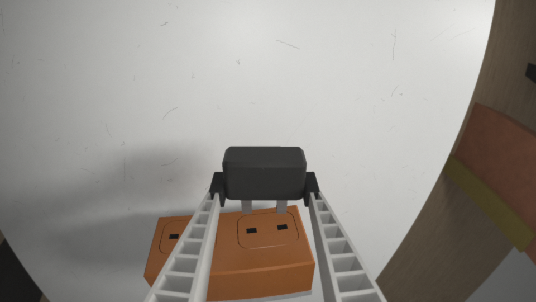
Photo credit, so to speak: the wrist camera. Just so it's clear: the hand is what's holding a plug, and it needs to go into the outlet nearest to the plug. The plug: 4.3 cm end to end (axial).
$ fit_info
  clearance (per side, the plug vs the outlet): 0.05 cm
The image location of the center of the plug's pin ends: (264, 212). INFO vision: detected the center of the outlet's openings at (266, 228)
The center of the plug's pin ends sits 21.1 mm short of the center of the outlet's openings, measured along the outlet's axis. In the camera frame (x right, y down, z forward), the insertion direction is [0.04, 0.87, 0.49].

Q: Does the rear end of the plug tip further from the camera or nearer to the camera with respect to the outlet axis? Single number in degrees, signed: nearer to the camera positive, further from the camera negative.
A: 0
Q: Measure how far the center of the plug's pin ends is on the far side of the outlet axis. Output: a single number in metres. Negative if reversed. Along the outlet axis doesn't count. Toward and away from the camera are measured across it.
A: -0.005
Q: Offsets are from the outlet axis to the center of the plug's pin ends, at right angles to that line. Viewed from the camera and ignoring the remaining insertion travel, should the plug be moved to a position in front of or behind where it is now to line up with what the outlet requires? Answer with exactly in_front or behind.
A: behind
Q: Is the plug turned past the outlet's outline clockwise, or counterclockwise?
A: clockwise
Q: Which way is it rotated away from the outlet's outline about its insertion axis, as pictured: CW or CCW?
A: CW
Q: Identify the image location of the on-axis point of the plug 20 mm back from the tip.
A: (264, 187)
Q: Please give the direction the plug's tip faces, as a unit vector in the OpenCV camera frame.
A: [-0.01, 0.87, 0.49]
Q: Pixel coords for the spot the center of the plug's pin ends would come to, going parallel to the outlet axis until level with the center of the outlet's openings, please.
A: (265, 234)
